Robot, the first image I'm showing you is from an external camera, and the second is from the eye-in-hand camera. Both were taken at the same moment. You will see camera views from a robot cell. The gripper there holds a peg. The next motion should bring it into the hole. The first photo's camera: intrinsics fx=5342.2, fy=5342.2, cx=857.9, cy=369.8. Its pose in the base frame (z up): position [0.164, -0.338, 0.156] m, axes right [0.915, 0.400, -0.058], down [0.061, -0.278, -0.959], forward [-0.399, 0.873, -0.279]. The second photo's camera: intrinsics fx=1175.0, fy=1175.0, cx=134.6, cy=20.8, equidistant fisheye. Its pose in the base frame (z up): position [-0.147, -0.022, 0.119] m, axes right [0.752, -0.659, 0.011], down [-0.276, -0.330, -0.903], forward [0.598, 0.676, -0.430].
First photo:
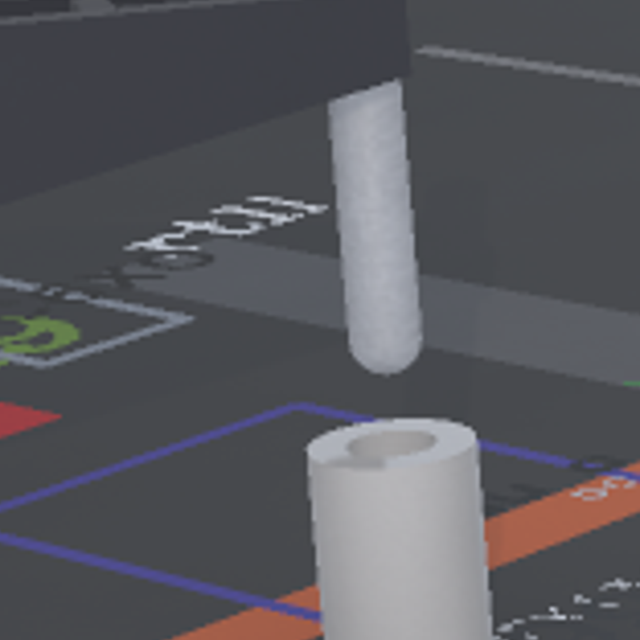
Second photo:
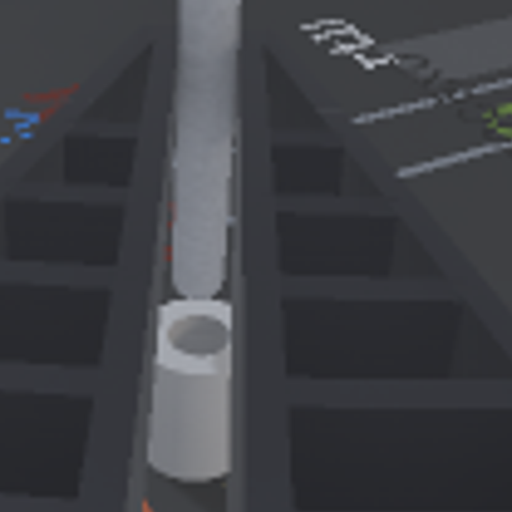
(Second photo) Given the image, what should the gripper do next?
It's lined up and straight, so slide it straight in.
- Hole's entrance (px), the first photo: (391, 443)
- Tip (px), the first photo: (388, 372)
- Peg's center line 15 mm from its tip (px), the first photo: (374, 209)
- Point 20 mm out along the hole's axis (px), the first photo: (372, 226)
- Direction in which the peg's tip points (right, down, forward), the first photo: [0.06, 0.96, 0.28]
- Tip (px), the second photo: (196, 294)
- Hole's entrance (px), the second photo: (199, 335)
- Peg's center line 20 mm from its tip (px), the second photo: (203, 160)
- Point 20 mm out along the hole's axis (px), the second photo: (206, 207)
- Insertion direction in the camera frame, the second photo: [-0.01, 0.90, 0.43]
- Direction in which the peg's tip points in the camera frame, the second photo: [-0.01, 0.90, 0.43]
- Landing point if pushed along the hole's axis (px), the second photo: (194, 332)
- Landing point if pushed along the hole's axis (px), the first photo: (394, 441)
